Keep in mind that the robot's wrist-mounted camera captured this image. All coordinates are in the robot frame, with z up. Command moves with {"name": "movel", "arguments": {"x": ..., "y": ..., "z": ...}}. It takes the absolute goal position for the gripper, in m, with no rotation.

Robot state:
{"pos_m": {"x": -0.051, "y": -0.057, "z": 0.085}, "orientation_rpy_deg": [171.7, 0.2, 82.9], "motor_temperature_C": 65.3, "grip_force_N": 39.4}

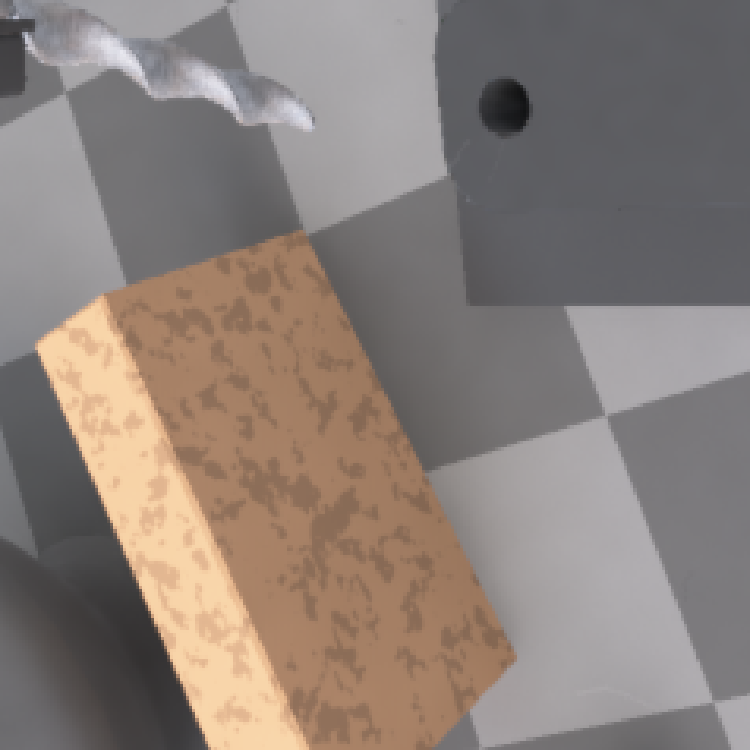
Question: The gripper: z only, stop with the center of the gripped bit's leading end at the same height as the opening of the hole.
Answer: {"name": "movel", "arguments": {"x": -0.051, "y": -0.057, "z": 0.063}}
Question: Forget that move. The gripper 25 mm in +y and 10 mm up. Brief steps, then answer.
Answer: Now at {"x": -0.051, "y": -0.057, "z": 0.085}
Move by {"x": 0.000, "y": 0.025, "z": 0.010}
x: -0.051 + 0.000 = -0.051
y: -0.057 + 0.025 = -0.032
z: 0.085 + 0.010 = 0.095
Answer: {"name": "movel", "arguments": {"x": -0.051, "y": -0.032, "z": 0.095}}
